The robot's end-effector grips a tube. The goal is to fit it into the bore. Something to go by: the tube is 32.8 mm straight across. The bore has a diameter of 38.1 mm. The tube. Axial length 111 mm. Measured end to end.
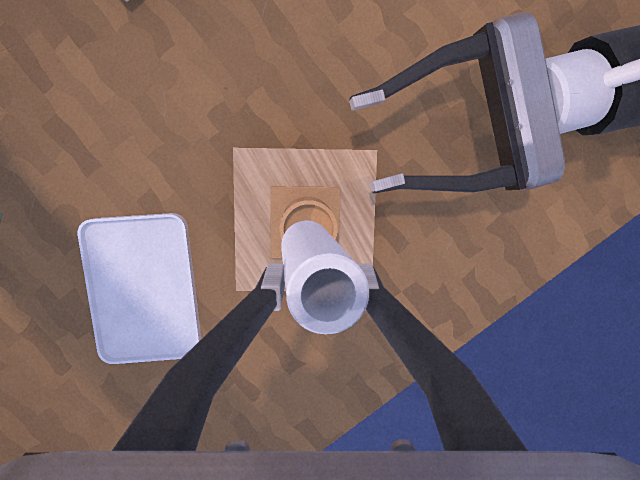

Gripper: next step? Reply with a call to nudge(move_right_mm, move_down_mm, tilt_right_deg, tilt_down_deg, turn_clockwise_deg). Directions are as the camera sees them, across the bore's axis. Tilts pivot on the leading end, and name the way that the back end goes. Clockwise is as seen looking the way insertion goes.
nudge(2.4, -3.7, -4, 1, 0)
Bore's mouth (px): (308,229)
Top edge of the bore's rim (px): (308,204)
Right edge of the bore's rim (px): (333,229)
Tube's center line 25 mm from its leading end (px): (309,252)
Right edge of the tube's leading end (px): (331,245)

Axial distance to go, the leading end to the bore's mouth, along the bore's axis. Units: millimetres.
Can't tell exactly from nearly end-on: probably 30 to 62 mm. A side view would help.
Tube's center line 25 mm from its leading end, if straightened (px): (307,253)
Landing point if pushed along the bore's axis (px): (305,234)
